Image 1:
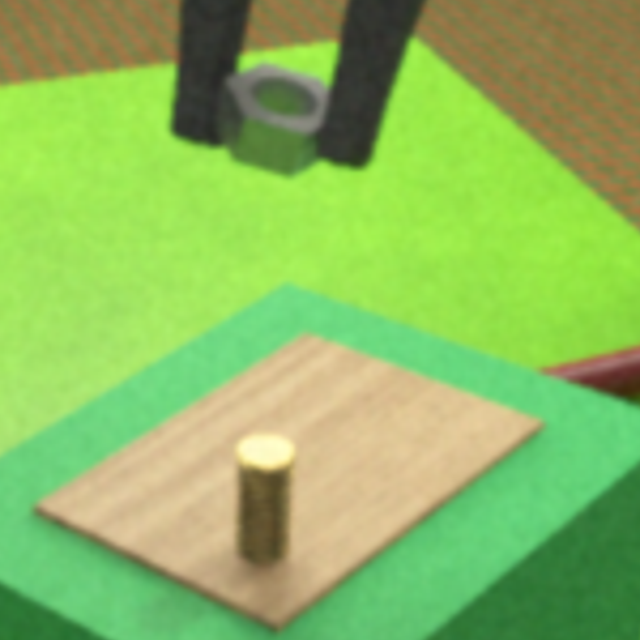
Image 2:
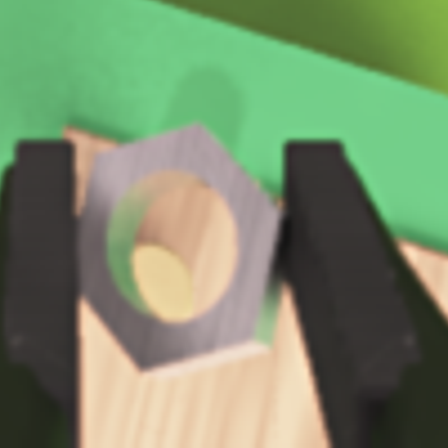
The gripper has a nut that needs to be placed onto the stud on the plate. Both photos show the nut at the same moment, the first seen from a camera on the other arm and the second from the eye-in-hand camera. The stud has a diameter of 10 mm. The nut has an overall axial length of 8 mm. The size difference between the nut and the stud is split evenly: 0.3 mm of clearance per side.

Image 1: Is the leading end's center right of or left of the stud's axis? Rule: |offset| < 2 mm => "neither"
neither
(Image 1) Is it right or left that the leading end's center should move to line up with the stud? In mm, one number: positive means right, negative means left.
1.3
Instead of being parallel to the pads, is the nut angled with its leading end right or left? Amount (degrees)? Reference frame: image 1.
Left, 17°
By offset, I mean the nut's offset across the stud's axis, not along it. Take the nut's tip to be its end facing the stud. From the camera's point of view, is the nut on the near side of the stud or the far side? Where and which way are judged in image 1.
The near side.
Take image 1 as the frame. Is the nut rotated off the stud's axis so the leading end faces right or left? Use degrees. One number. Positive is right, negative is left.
-14
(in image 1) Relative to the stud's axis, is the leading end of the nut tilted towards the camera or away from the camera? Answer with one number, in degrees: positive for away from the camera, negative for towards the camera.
10
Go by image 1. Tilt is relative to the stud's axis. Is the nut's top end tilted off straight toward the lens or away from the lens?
Toward the lens, 10 degrees.
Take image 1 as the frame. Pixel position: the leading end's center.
(269, 143)
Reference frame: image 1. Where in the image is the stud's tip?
(266, 450)
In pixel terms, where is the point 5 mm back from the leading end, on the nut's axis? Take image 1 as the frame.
(278, 116)
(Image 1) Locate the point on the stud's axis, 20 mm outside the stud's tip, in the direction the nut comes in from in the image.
(270, 347)
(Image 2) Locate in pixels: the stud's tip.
(152, 291)
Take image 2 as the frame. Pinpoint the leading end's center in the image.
(194, 256)
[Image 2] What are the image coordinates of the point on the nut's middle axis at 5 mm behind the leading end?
(180, 249)
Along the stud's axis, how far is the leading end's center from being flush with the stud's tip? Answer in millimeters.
57.1 mm
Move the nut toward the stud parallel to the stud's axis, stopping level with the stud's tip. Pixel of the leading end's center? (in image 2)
(156, 267)
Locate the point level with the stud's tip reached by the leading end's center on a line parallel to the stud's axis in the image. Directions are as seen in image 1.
(258, 456)
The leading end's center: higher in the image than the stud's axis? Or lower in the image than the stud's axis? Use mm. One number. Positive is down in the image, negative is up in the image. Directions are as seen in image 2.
-2.4
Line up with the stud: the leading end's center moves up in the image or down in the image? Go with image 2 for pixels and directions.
Down
